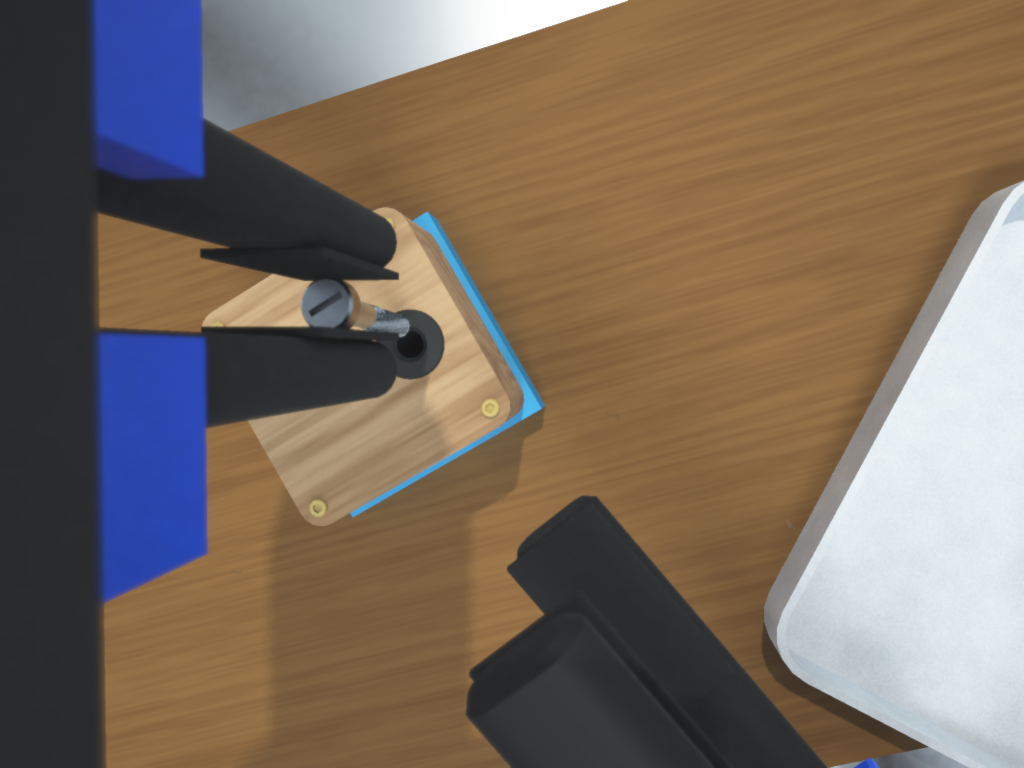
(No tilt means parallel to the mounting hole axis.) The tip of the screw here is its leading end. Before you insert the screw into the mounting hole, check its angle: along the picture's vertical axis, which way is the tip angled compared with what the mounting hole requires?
Down
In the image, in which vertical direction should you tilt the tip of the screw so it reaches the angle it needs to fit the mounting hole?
Up
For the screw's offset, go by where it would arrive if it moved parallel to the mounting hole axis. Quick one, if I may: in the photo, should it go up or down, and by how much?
Down, 4.6 mm
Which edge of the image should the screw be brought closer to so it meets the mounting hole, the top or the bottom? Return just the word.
bottom
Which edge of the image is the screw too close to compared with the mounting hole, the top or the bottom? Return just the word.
top
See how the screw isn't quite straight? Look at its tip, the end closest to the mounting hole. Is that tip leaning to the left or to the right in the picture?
Right
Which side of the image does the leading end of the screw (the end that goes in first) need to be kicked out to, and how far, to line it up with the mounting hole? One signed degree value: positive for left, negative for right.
5°
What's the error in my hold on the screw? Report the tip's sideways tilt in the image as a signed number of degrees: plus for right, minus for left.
5°
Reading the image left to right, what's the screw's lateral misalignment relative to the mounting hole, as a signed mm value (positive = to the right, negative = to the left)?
-1.1 mm
